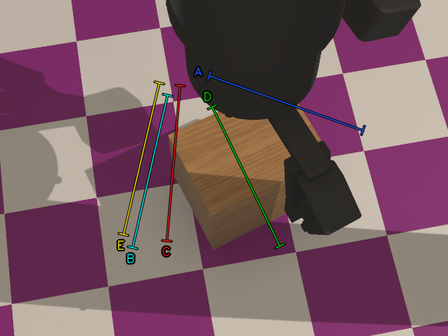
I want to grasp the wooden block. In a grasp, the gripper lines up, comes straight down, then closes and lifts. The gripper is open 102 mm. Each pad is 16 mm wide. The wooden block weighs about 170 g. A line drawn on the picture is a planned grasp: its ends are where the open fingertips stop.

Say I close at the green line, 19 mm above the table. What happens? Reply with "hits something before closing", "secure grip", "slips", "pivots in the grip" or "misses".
secure grip
